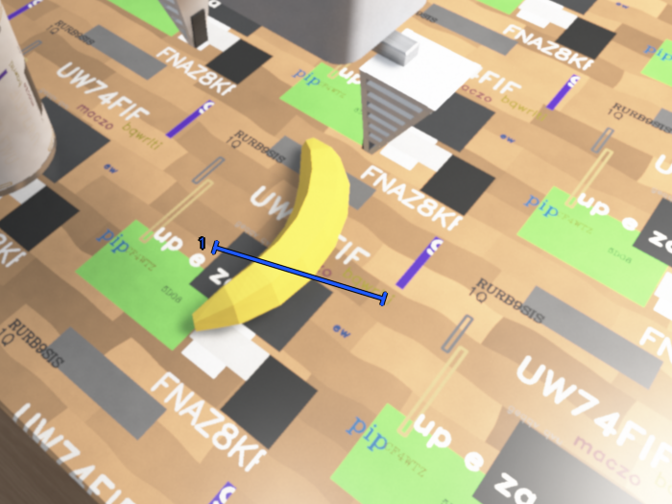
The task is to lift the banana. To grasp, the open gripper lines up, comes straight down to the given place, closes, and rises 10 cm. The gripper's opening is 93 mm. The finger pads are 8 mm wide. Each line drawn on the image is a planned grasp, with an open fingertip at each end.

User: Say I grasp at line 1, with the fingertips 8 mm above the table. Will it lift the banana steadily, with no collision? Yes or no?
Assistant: Yes
